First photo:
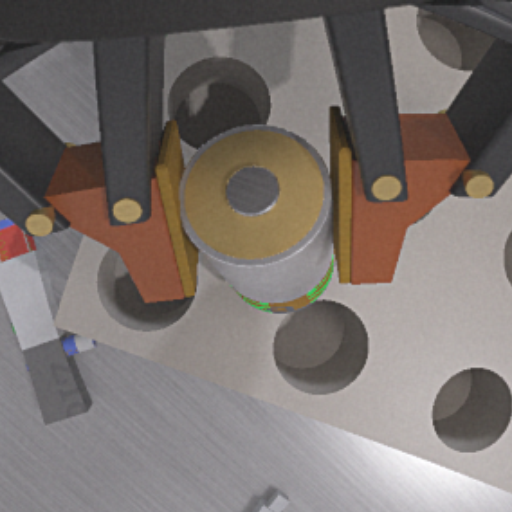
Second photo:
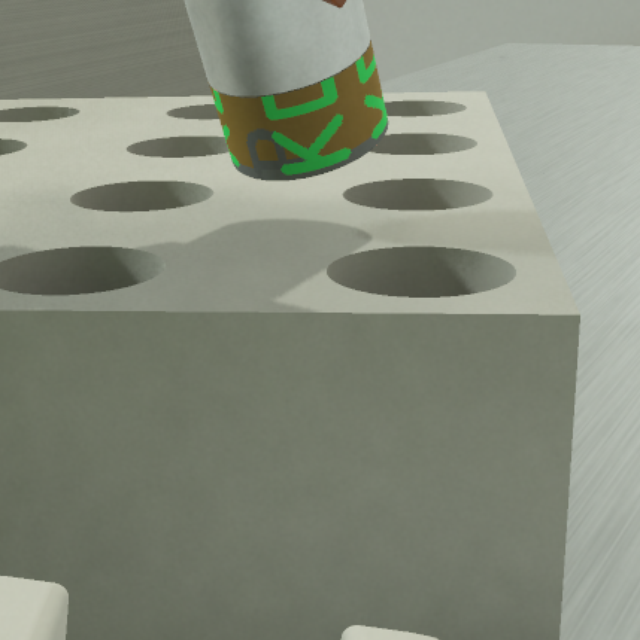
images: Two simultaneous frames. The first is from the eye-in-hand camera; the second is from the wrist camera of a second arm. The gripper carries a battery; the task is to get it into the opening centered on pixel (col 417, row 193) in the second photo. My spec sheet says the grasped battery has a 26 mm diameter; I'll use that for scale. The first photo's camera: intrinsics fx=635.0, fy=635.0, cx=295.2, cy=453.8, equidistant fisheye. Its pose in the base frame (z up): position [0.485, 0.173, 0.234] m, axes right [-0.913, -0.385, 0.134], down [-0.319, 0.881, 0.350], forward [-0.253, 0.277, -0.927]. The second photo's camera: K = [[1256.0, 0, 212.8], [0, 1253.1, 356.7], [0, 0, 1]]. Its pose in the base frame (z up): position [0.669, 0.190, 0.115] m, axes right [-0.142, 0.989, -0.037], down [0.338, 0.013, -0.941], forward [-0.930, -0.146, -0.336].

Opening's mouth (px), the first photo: [321, 348]
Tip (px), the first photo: [280, 261]
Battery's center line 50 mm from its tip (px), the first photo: [253, 192]
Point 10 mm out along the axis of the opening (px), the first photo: [328, 355]
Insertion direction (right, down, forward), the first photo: [-0.13, -0.35, 0.93]
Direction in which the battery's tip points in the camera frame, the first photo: [0.07, -0.06, 1.00]
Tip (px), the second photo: [309, 140]
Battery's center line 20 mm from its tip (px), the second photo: [280, 26]
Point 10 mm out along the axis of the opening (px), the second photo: [418, 138]
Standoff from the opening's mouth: 13.5 mm
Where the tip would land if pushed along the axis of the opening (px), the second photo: [310, 221]
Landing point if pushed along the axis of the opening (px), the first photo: [274, 258]

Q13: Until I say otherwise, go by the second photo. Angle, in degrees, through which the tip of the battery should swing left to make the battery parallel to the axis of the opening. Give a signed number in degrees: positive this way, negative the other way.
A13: 12

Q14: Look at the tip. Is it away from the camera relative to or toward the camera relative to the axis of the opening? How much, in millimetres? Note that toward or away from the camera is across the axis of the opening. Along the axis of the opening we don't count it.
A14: Toward, 20.6 mm

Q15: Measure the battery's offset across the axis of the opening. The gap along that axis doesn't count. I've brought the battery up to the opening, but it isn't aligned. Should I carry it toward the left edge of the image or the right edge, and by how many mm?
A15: The right edge, 18.2 mm

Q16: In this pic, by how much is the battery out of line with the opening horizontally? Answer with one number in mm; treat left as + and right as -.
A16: +18.2 mm

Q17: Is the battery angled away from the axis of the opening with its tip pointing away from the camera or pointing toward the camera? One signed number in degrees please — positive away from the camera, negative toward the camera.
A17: 17

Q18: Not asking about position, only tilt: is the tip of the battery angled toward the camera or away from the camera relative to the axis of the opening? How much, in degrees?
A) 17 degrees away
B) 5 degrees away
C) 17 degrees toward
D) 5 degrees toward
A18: A

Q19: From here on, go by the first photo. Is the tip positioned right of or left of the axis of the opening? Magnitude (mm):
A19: Left, 12.6 mm

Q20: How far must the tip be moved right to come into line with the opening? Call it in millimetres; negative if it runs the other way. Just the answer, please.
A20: 12.6

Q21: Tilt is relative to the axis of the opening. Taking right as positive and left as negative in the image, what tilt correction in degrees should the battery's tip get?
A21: -11°
